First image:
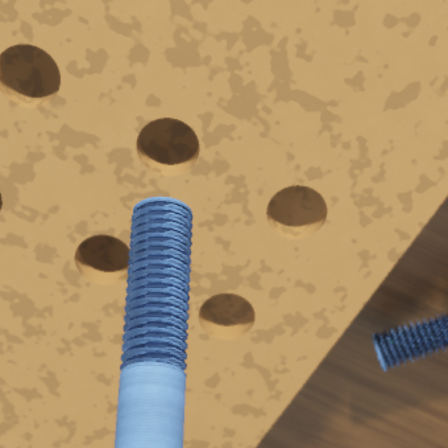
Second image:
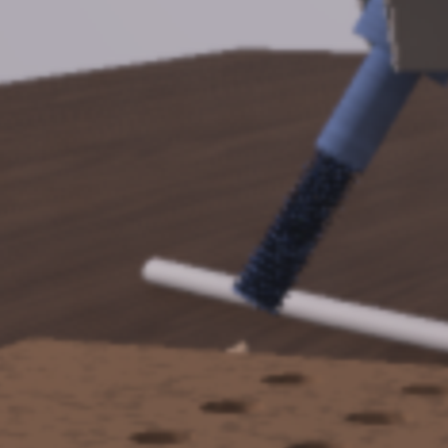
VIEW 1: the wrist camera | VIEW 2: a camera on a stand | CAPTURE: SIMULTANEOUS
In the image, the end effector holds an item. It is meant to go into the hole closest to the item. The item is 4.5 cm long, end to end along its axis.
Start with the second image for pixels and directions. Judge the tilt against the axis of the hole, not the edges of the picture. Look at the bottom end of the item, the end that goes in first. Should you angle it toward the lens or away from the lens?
away
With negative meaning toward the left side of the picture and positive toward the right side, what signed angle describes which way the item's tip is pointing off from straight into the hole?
-30°
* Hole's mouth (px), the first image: (167, 147)
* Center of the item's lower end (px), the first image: (162, 211)
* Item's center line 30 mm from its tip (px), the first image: (149, 437)
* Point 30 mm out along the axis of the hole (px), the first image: (151, 257)
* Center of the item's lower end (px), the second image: (253, 302)
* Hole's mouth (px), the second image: (231, 407)
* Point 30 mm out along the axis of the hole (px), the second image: (236, 183)
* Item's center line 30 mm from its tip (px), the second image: (368, 110)
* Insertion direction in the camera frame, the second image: [-0.01, 1.00, -0.07]
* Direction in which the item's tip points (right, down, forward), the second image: [-0.51, 0.85, -0.15]
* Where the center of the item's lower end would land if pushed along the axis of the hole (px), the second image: (251, 406)
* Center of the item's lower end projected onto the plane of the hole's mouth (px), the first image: (169, 165)
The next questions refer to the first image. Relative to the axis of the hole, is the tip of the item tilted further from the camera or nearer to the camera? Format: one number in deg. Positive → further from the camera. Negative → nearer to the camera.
-30
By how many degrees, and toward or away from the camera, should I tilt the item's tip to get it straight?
30 degrees, away from the camera.
